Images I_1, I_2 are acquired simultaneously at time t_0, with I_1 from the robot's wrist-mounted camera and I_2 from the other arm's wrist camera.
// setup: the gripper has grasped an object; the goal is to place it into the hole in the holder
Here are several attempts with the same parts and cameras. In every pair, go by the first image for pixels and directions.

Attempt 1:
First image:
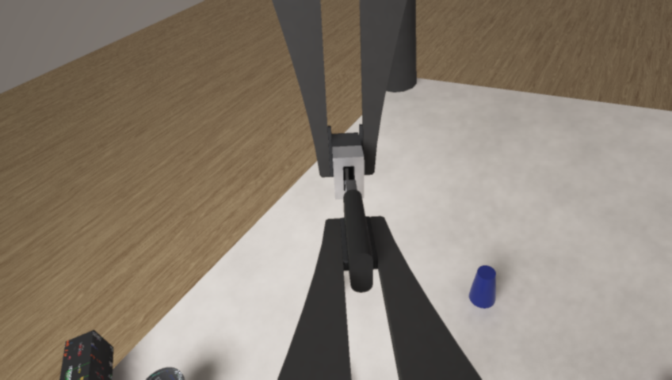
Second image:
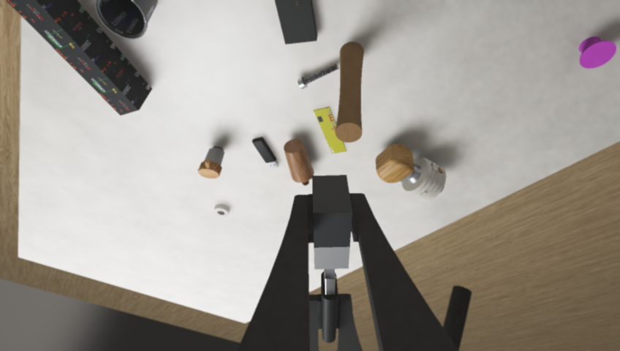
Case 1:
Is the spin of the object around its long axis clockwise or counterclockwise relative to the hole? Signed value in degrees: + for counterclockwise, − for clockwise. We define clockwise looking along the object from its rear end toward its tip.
0
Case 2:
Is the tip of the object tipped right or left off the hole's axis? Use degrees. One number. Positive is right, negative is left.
0
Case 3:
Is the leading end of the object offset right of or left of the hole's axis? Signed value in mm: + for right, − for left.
0
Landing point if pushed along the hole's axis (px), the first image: [349, 178]
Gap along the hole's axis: 13 mm

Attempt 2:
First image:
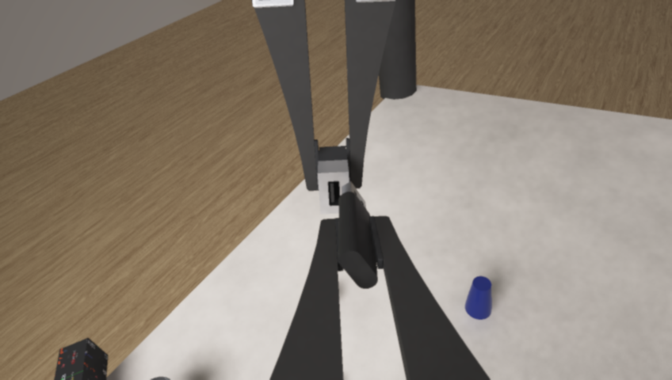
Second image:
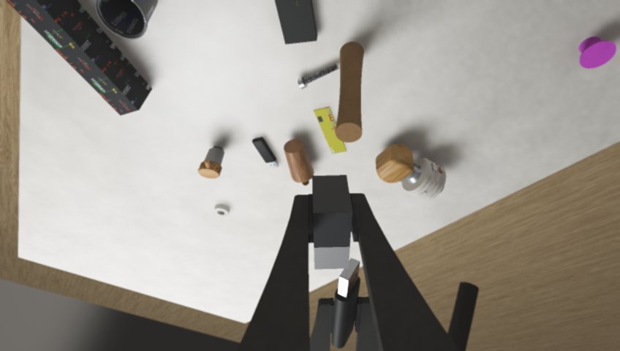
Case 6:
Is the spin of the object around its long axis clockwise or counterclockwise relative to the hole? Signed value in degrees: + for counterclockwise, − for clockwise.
31
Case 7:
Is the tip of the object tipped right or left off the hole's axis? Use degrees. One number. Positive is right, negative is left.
2
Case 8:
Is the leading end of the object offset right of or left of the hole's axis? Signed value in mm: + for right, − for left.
9
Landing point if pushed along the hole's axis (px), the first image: [352, 184]
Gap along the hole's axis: 9 mm
